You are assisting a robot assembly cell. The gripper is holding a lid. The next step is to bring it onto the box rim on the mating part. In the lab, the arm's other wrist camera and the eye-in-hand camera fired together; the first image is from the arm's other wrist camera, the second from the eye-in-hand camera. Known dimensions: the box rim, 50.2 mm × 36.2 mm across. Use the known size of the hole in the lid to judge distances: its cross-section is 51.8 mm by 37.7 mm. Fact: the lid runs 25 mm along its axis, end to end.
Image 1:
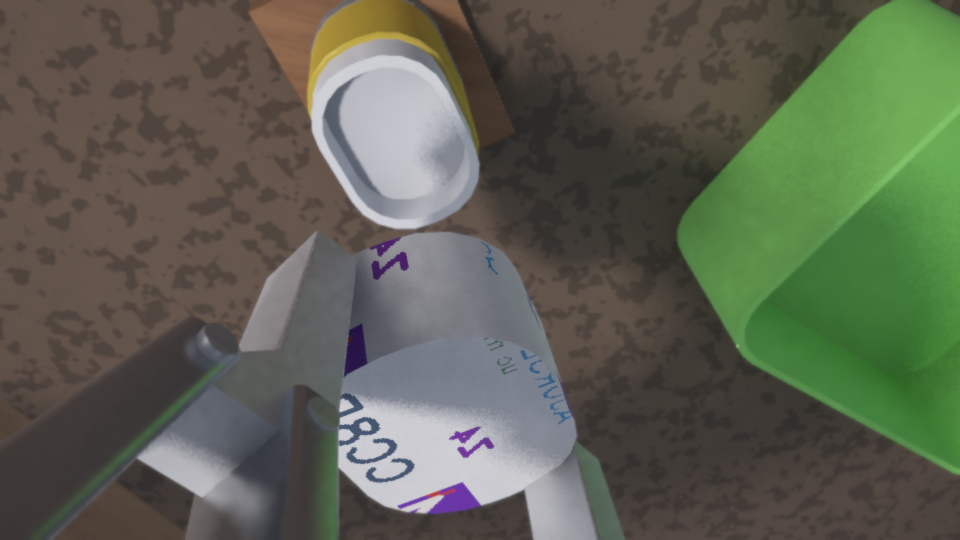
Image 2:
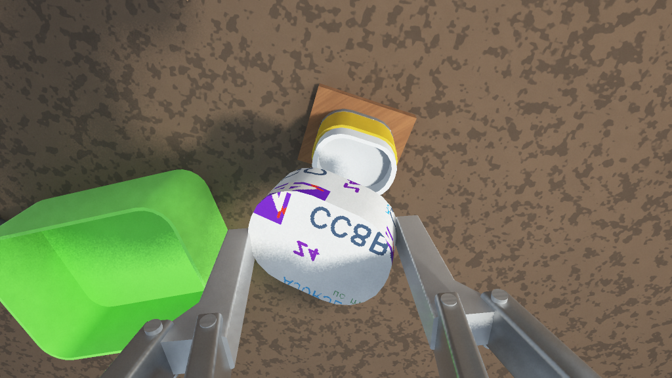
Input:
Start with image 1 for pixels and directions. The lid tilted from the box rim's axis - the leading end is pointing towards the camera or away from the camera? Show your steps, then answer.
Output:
If it were straight, the lid would be seen about 40° from end-on
It's seen about 51° from end-on
Its back end leans 51 - 40 = 11° away from the camera, so its leading end points towards the camera
So: Towards
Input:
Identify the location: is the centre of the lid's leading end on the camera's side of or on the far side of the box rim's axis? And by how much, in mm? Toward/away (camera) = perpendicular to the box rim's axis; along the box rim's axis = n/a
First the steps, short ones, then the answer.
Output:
Image 1: leading end at (431, 332), box rim at (398, 148)
Image 2: leading end at (332, 220), box rim at (354, 167)
Let g be the gap along the axis, d the offset away from image 1's camera, and s the offset to the right in image 1
s ≈ 2.7 mm
In image 1 it looks 37.2 mm out along the axis: 0.45 g + 0.89 d - 0.01 s = 37.2
In image 2 it looks 23.3 mm out along the axis: 0.4 g - 0.55 d + 0.73 s = 23.3
Solving: g = 65.4 mm, d = 8.8 mm
So: Far side, 8.8 mm
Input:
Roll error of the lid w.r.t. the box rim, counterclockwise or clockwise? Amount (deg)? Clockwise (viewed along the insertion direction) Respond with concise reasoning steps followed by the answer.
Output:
Across its leading end, its midline runs from (337, 369) to (528, 295)
Matched to the box rim, that would run from (338, 371) to (527, 293)
So it's rolled about 2° clockwise
So: Clockwise, 2°
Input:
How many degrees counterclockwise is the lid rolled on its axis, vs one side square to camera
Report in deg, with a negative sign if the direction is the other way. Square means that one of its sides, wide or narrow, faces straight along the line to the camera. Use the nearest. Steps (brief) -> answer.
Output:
Across its leading end, its midline runs from (337, 369) to (528, 295)
Square to the camera, that would run from (328, 355) to (532, 311)
So it's rolled about 14° counterclockwise
So: 14
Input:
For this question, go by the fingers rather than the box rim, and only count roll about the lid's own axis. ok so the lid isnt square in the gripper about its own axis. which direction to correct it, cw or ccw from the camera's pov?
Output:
ccw
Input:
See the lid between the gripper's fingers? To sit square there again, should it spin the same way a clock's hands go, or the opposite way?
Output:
It should spin the opposite way to a clock's hands, by 23°.
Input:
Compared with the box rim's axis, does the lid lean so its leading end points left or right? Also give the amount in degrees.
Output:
Left, 4°
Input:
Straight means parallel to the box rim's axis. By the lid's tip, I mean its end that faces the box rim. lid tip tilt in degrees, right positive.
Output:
-4
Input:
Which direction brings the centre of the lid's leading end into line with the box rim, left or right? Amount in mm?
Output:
Left, 2.7 mm
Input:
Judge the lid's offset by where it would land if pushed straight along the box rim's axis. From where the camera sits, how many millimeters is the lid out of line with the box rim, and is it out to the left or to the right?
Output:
2.7 mm, to the right
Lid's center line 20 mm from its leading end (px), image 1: (448, 414)
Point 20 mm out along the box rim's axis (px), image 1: (402, 186)
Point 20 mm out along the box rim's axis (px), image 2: (353, 182)
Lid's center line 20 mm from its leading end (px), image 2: (320, 244)
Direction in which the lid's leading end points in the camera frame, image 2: [0.22, -0.39, 0.90]
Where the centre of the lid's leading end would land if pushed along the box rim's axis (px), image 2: (339, 161)
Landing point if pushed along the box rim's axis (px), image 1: (411, 177)
